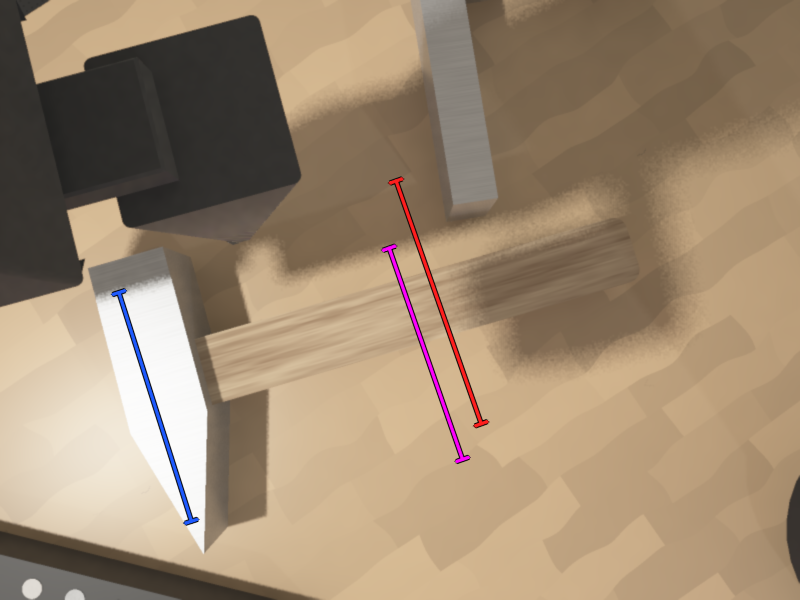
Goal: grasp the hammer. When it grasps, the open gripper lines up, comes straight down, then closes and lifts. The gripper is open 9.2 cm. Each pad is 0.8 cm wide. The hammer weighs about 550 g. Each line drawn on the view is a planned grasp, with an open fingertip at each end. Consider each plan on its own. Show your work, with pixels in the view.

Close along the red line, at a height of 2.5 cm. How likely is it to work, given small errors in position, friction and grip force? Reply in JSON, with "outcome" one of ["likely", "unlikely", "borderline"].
Open fingertips: [396, 180] and [481, 423]
Way in: clear.
Between the pads: nothing. They close 0.5 cm short of it.
Answer: {"outcome": "unlikely"}

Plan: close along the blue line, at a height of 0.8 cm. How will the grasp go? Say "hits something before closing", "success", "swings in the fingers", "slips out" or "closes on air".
Open fingertips: [118, 292] and [191, 521]
Way in: a finger hits the hammer at [92, 287].
Answer: hits something before closing
